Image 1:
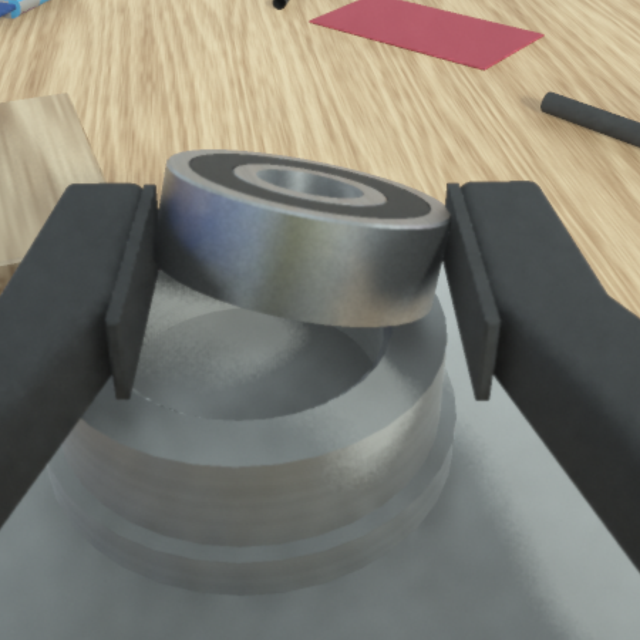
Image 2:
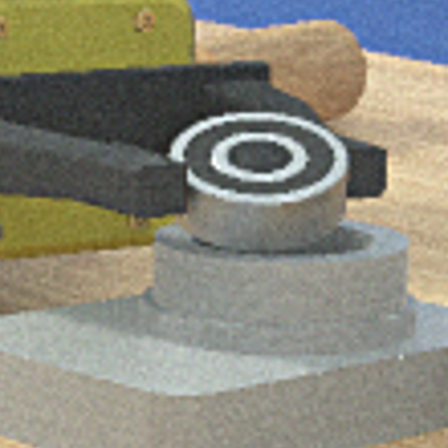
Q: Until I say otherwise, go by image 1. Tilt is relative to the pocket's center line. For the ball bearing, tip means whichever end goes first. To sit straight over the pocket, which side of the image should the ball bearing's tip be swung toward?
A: Right
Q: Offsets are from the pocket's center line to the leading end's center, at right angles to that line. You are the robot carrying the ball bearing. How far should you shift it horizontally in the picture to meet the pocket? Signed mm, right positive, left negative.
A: -5.7 mm
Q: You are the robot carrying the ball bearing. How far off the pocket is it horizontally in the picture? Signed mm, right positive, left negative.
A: +5.7 mm
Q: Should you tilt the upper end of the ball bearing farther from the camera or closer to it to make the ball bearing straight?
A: closer
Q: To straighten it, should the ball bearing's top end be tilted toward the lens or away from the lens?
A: Toward the lens, 18 degrees.
